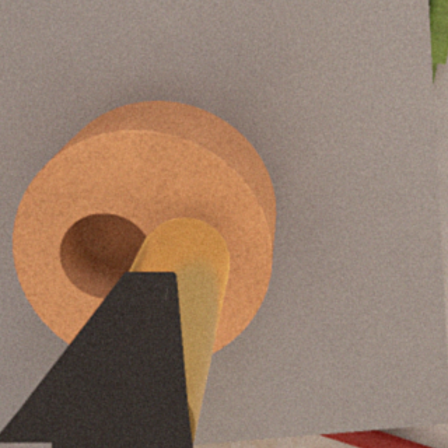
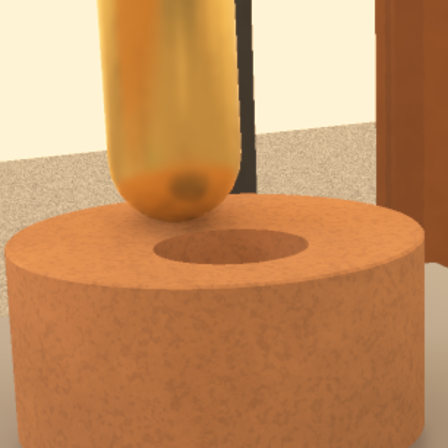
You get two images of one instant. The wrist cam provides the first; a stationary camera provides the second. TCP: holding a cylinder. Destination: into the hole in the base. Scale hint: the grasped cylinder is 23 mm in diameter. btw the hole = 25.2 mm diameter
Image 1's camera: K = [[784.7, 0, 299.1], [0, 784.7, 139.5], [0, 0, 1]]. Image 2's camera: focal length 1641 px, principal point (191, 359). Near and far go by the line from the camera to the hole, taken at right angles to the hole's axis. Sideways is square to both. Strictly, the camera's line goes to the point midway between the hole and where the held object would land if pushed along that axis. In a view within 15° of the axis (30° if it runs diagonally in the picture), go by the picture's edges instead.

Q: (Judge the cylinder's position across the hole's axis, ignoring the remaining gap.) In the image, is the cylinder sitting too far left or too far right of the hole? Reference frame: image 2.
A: Left
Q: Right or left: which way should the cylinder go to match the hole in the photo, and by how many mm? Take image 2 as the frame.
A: Right, 9 mm
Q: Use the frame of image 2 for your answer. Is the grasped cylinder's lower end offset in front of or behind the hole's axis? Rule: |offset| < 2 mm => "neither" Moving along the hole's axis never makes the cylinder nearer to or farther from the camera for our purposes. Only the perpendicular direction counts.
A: behind
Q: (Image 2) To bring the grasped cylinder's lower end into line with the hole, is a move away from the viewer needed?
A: no
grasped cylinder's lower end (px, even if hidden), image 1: (190, 245)
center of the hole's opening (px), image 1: (106, 256)
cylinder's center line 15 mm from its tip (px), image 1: (182, 269)
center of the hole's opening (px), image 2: (230, 246)
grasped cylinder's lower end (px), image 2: (177, 219)
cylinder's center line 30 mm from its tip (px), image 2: (168, 45)
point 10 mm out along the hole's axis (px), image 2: (228, 185)
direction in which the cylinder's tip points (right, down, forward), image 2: [0.05, 0.95, 0.29]
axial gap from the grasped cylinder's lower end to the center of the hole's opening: 0.0 cm
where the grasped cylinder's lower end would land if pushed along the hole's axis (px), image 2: (178, 220)
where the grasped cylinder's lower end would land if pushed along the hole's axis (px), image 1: (190, 245)
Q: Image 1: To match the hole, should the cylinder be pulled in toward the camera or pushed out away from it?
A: Pushed out
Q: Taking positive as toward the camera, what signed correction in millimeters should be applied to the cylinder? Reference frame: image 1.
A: -13 mm
